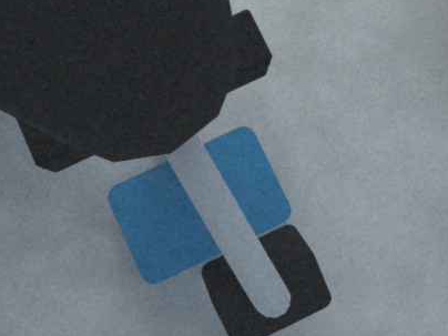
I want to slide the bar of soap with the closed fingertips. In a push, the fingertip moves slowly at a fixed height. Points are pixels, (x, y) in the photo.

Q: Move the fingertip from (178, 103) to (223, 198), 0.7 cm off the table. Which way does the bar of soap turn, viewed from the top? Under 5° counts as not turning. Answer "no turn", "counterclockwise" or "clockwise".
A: clockwise
